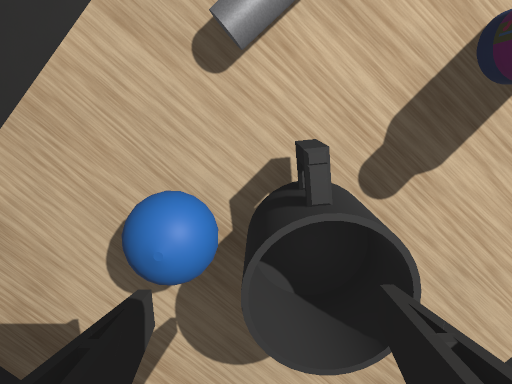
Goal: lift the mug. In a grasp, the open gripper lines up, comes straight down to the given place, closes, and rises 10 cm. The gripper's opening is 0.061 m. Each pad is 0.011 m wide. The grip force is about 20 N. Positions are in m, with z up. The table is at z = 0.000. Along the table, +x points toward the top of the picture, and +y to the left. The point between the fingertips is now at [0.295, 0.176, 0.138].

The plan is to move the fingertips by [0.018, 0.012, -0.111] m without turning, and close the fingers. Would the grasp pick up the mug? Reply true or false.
false
